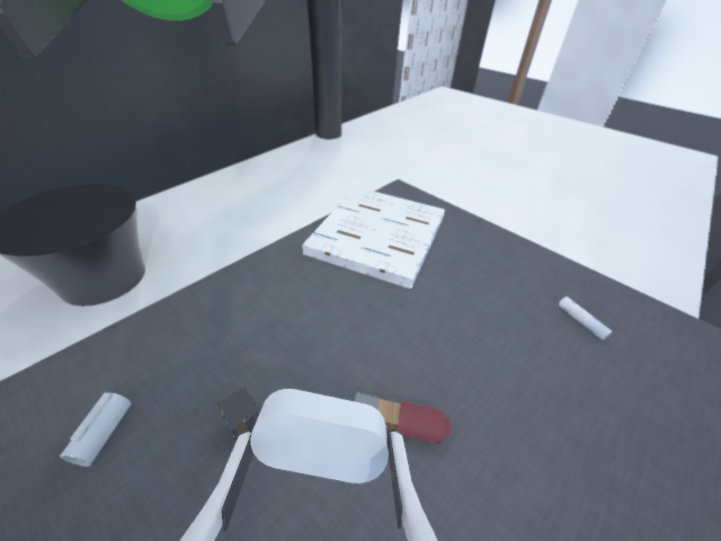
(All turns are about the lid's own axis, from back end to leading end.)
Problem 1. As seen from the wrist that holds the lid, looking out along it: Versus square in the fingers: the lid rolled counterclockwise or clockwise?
Clockwise
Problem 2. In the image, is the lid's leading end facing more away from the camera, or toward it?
Away
